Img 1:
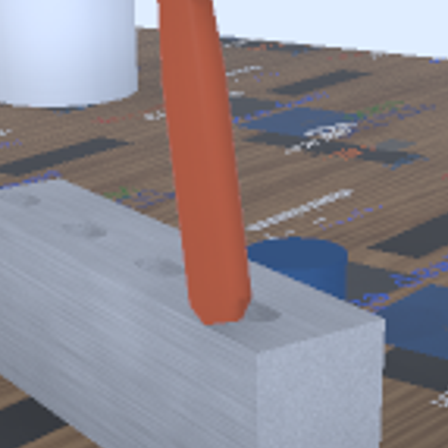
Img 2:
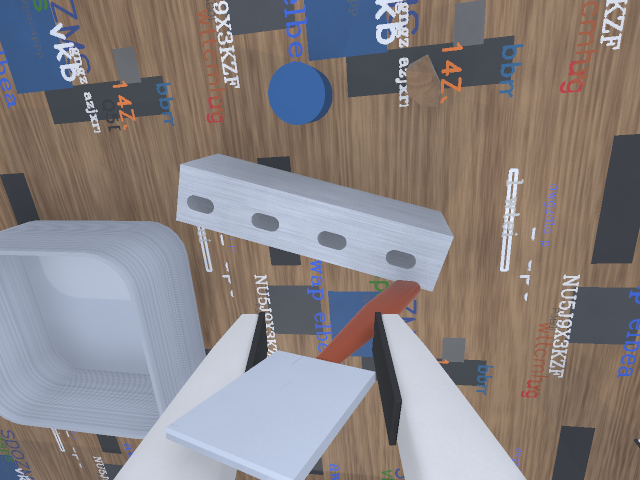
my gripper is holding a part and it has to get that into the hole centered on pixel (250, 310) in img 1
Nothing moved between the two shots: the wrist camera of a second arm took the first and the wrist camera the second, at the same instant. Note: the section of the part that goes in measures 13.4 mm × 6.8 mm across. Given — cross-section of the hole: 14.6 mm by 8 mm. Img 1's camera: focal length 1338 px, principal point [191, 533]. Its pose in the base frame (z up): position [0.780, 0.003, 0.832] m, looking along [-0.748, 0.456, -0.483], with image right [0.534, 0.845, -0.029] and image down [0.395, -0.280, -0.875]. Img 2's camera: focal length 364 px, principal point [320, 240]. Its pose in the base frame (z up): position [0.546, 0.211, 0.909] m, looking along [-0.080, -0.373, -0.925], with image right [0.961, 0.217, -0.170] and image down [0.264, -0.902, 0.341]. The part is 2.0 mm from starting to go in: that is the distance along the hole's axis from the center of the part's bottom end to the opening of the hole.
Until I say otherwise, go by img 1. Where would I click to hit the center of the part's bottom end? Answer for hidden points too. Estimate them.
[223, 322]
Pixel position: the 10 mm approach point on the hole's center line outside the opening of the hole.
[250, 260]
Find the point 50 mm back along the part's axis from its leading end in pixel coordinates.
[189, 46]
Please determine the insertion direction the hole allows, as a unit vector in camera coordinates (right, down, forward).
[0.03, 0.88, 0.48]
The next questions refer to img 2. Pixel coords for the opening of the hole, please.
[400, 259]
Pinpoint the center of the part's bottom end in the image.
[408, 285]
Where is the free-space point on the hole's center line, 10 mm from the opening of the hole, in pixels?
[401, 267]
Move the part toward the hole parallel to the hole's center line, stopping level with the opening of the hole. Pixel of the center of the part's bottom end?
[408, 283]
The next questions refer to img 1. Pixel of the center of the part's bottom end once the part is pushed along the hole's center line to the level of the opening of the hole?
[223, 333]
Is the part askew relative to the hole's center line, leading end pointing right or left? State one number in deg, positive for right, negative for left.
+6.1
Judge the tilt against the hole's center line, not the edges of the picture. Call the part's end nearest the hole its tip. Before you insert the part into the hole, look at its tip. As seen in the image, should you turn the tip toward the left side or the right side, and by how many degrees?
The left side, 6.1 degrees
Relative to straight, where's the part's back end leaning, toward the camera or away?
It's leaning away from the camera.
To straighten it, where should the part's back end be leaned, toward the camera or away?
It should be leaned toward the camera.
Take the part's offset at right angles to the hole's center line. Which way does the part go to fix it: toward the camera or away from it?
Away from the camera, 12.4 mm.
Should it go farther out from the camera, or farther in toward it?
Farther out from the camera, 12.4 mm.
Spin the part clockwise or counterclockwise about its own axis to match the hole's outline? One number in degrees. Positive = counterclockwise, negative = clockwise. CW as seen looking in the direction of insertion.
-18.3
